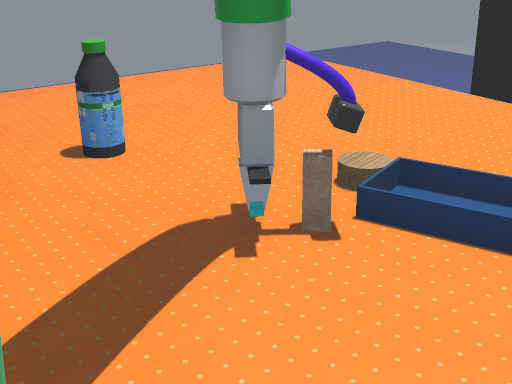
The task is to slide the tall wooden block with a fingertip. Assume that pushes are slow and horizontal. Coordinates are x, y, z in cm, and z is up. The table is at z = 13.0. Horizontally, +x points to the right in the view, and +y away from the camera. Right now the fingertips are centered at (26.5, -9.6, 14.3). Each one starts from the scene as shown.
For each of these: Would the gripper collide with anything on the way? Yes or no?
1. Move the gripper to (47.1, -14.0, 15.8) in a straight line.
Yes
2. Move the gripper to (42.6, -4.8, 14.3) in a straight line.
Yes
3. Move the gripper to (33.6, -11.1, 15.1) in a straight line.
Yes
